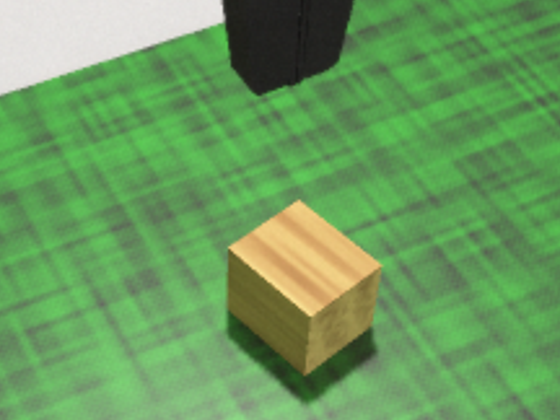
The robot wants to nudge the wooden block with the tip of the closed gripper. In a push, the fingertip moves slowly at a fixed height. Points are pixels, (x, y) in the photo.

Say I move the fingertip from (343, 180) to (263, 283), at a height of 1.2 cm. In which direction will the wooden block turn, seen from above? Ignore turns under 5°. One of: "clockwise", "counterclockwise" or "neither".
counterclockwise
